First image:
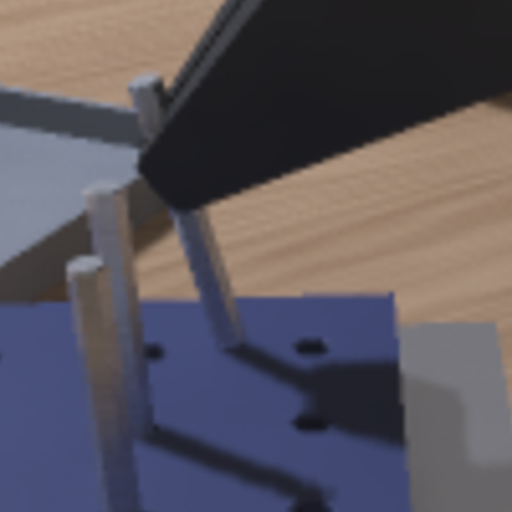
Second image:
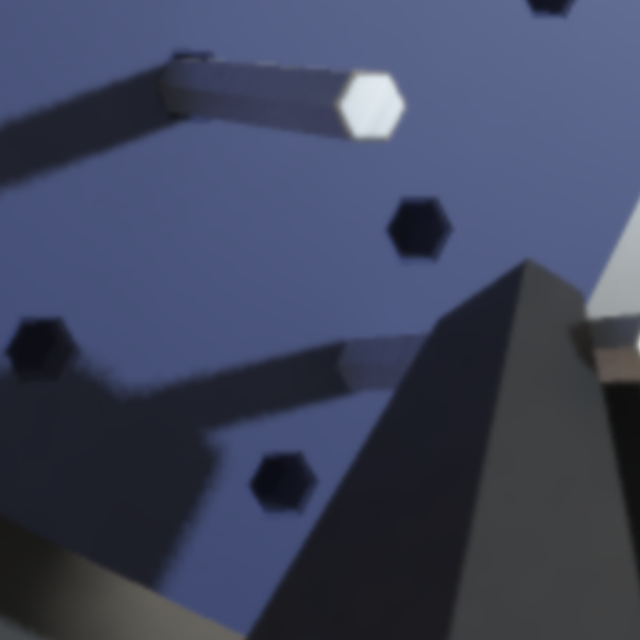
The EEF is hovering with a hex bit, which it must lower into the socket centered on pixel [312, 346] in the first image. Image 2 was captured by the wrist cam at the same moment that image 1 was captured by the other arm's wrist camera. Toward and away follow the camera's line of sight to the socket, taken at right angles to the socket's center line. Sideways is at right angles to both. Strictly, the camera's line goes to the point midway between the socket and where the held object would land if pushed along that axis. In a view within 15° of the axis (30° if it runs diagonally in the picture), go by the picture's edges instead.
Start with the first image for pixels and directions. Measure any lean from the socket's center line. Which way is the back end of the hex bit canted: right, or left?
It's canted left.

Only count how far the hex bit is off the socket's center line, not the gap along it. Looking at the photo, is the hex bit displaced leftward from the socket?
Yes
